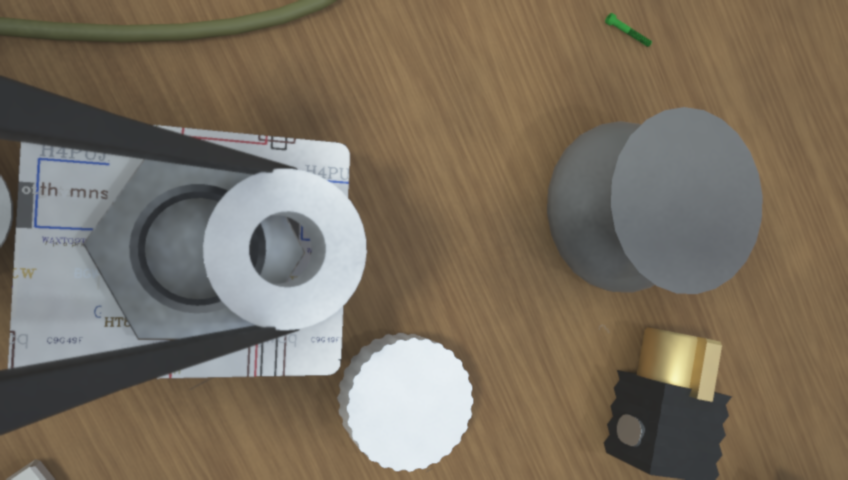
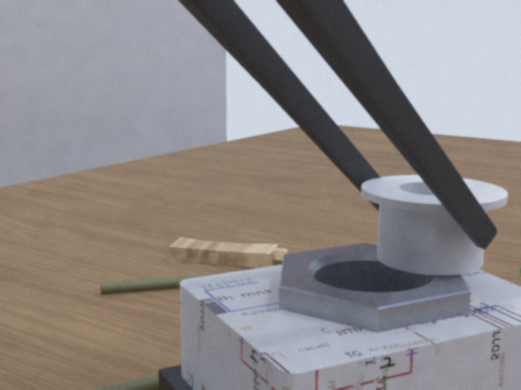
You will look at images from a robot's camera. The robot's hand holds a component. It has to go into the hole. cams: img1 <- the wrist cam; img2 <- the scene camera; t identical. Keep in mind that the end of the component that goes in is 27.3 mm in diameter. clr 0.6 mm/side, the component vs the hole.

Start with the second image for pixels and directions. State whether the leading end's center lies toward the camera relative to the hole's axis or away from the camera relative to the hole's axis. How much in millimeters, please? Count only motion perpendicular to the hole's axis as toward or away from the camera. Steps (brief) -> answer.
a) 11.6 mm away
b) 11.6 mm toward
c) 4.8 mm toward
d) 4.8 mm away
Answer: Leading end at (429, 259), hole at (370, 270)
Gap along the axis ≈ 0.4 mm
Pushed straight in, it lands at (429, 260)
Its miss has a component of 13.7 px away from the camera
Scale that way ≈ 1.18 px/mm
Offset = 13.7 / 1.18 = 11.6 mm
Answer: a
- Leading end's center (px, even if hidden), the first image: (277, 249)
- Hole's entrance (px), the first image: (199, 248)
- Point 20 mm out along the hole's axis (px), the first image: (200, 248)
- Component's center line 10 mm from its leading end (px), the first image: (282, 249)
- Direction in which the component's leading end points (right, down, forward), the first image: [-0.34, 0.02, 0.94]
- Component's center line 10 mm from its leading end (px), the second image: (431, 222)
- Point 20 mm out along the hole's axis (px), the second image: (373, 193)
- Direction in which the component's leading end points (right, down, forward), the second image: [-0.01, 0.98, 0.21]
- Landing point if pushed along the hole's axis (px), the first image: (277, 249)
